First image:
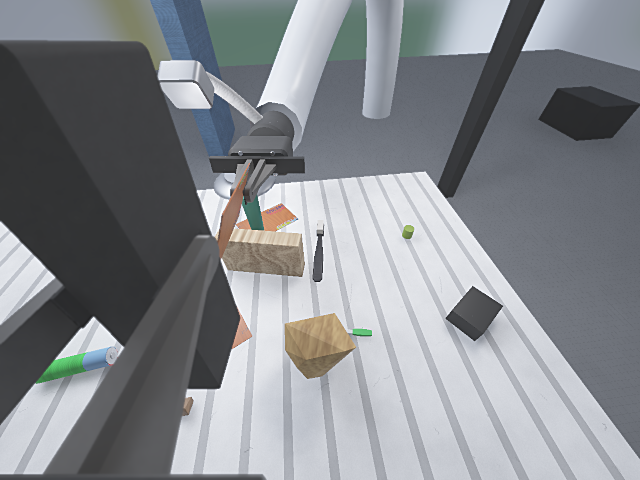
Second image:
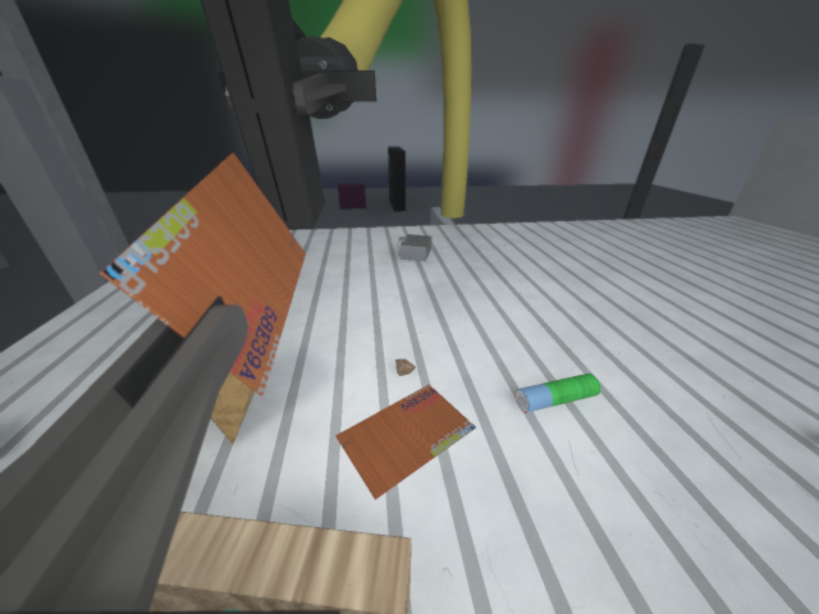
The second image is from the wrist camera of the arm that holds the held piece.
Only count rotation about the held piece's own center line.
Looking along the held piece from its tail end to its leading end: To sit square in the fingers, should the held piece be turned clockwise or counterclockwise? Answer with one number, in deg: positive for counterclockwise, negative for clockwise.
-20

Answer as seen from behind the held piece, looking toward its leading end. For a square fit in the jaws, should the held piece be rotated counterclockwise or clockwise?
Clockwise

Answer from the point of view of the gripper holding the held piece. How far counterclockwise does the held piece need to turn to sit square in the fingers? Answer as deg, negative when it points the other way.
-20

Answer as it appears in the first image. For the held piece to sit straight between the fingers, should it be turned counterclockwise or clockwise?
Counterclockwise
